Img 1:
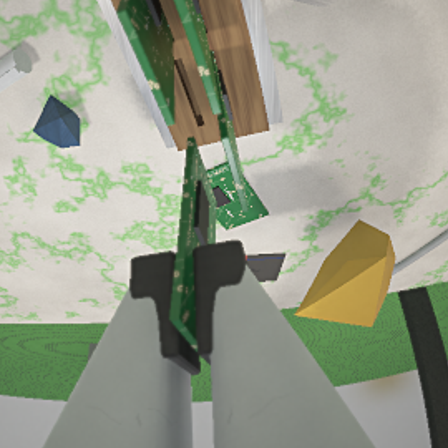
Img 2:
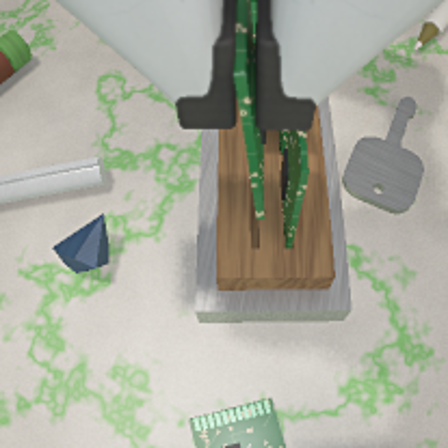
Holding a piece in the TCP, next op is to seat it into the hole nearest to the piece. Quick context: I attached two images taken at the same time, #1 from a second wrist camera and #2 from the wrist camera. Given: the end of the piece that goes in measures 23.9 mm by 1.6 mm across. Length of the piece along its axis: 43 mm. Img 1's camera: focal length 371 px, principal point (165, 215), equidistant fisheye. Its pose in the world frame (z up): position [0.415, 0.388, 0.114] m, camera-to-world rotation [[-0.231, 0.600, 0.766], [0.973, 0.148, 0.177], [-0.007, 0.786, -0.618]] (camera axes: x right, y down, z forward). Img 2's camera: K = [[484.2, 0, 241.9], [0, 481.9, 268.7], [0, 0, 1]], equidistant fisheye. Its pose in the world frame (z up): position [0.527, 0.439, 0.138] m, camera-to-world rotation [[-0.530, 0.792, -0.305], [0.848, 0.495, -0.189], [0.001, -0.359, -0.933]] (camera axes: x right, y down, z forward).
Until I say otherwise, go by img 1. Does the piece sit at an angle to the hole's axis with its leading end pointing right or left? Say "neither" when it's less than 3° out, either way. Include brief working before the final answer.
Leading end at (203, 172)
30 mm back along its center line: (197, 281)
If it were straight, that would be at (211, 280)
The difference has a component of 14.4 px left
At about 5.02 px/mm, that's 14.4 / 5.02 = 2.9 mm
Its rear end leans asin(2.9 / 30) = 6° that way, so its leading end points right
Answer: Right
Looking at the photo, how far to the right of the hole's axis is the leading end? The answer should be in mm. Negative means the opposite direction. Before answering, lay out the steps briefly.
Leading end at (203, 172), hole at (190, 94)
Gap along the axis ≈ 27.0 mm
Pushed straight in, it lands at (197, 108)
Its miss has a component of 6.0 px right
Scale that way ≈ 3.39 px/mm
Offset = 6.0 / 3.39 = 1.8 mm
Answer: 1.8
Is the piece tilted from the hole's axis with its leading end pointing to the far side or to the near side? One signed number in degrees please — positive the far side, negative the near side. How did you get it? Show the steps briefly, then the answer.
If it were straight, the piece would be seen about 45° from end-on
It's seen about 46° from end-on
Its rear end leans 46 - 45 = 1° to the far side, so its leading end points to the near side
Answer: -1
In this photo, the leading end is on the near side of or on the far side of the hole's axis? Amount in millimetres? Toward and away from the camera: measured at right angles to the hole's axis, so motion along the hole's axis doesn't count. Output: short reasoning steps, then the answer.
Img 1: leading end at (203, 172), hole at (190, 94)
Img 2: leading end at (260, 171), hole at (254, 207)
Let g be the gap along the axis, d the offset away from img 1's camera, and s the offset to the right in img 1
s ≈ 1.8 mm
In img 1 it looks 19.2 mm out along the axis: 0.55 g + 0.84 d - 0.01 s = 19.2
In img 2 it looks 8.0 mm out along the axis: 0.48 g - 0.87 d - 0.13 s = 8.0
Solving: g = 26.8 mm, d = 5.3 mm
Answer: 5.3 mm to the far side
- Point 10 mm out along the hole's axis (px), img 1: (191, 114)
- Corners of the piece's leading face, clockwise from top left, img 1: (187, 136), (194, 135), (216, 201), (210, 202)
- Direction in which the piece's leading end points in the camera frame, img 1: [0.10, -0.80, 0.59]
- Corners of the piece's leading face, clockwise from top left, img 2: (256, 128), (263, 128), (264, 219), (256, 219)
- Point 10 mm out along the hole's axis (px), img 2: (255, 188)
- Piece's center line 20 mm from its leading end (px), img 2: (253, 113)
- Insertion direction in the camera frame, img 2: [0.00, 0.36, 0.93]
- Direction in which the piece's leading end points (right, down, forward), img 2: [0.10, 0.36, 0.93]
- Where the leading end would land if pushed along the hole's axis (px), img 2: (257, 225)
